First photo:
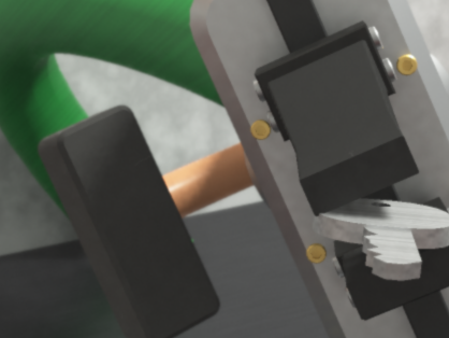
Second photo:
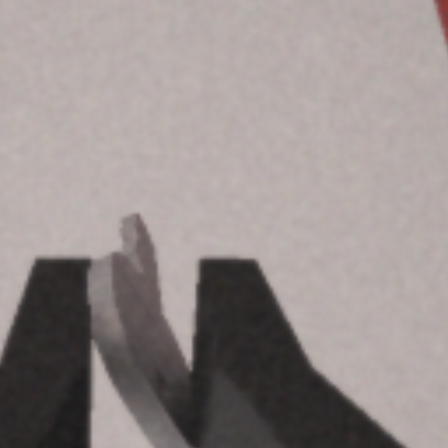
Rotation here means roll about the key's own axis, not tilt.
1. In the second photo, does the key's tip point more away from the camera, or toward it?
away
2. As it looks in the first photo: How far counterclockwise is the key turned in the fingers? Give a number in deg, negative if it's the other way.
-29
